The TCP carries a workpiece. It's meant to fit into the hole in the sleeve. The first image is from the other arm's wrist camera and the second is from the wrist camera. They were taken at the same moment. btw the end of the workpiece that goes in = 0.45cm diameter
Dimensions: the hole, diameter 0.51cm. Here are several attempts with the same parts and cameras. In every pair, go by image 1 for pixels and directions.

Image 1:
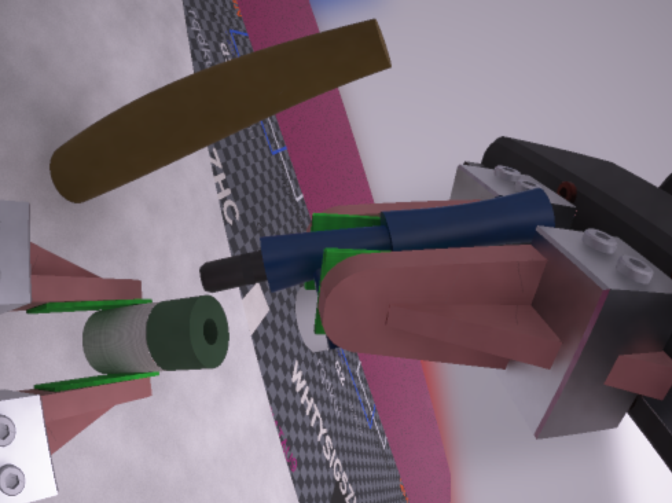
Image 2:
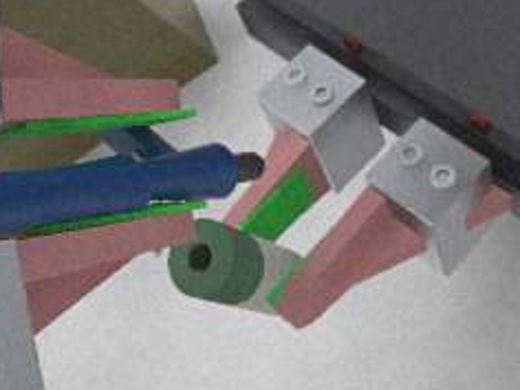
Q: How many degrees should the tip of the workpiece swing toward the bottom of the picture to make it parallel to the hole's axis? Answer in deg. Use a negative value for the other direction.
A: -5.3
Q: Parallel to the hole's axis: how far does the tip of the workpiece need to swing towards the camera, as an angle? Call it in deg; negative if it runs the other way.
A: -20.9
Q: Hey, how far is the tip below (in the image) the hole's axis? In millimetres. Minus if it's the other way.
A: -8.6
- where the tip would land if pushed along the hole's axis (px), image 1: (139, 289)

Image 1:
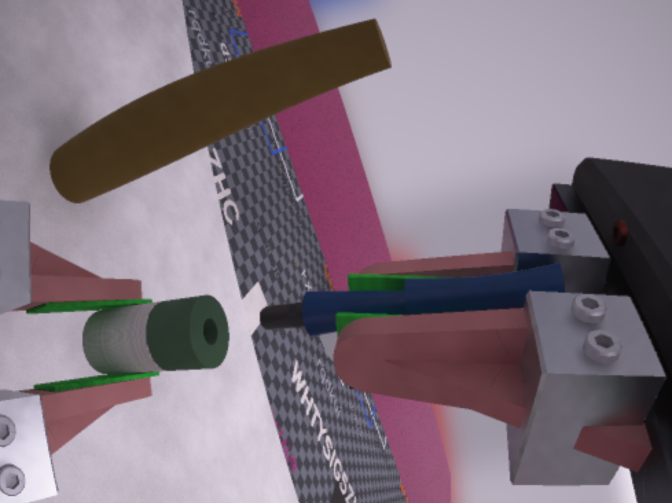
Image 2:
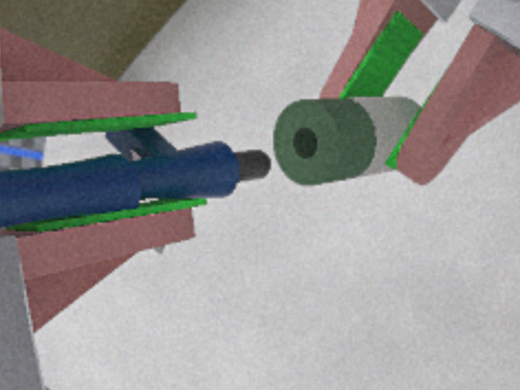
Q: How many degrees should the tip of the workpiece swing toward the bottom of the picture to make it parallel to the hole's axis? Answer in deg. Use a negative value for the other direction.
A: 0.1
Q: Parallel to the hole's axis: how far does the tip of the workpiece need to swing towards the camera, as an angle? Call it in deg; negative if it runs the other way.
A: 0.0
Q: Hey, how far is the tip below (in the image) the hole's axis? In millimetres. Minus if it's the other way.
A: -1.4
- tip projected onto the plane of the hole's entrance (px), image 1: (215, 323)

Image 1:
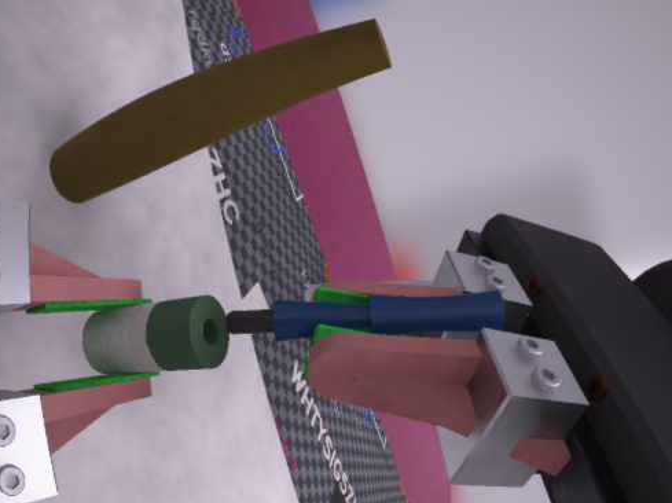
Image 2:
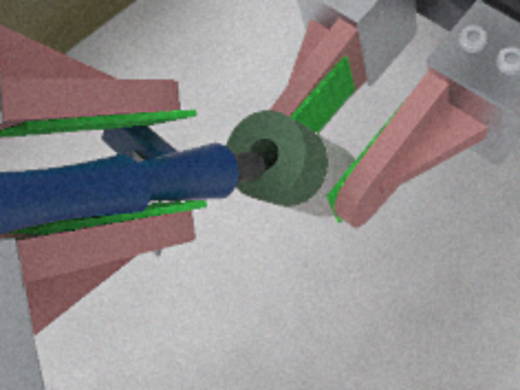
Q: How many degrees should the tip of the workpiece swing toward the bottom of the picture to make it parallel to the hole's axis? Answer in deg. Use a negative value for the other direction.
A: 3.3
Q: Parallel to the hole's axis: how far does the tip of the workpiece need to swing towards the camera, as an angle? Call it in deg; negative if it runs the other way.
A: -18.4
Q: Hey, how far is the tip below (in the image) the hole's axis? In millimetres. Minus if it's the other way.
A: -1.3
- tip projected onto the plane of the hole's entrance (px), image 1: (214, 324)

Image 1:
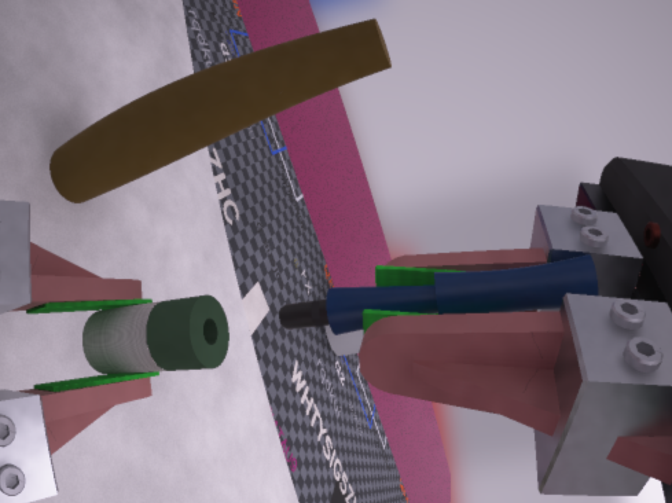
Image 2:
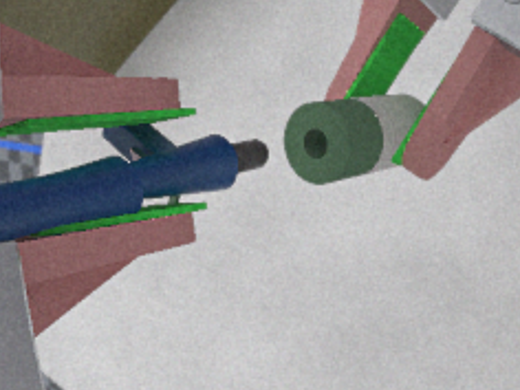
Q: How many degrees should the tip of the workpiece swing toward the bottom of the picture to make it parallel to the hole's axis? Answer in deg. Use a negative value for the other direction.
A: -1.1
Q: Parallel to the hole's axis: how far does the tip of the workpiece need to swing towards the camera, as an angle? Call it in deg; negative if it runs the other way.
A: -1.7
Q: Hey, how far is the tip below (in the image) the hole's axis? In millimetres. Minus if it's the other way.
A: -1.2
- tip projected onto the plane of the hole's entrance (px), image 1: (207, 325)

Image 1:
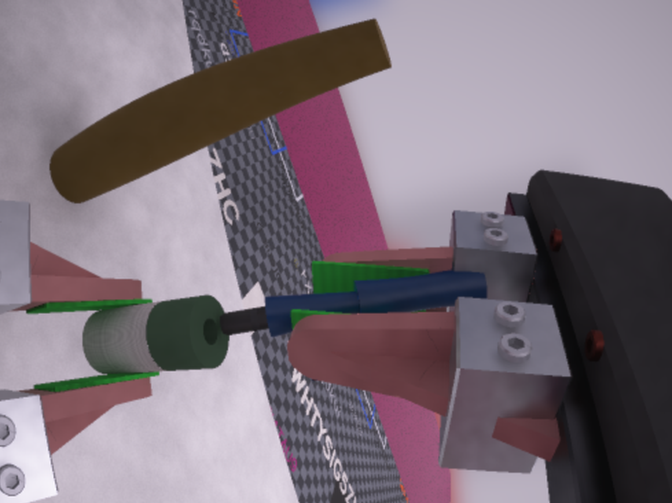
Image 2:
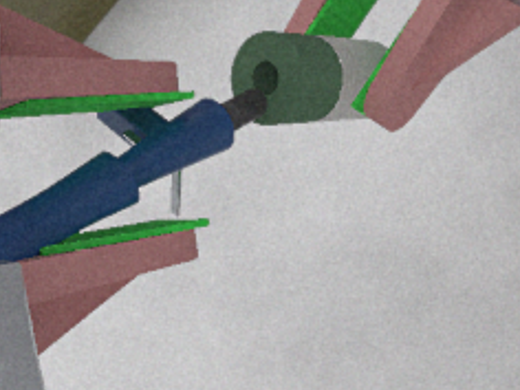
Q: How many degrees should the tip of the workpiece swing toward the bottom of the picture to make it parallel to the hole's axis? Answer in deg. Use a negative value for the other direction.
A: -3.7
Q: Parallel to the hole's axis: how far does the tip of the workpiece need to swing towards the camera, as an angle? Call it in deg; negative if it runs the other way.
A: -20.8
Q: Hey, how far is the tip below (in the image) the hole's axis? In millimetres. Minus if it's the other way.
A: -1.1
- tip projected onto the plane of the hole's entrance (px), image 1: (218, 325)
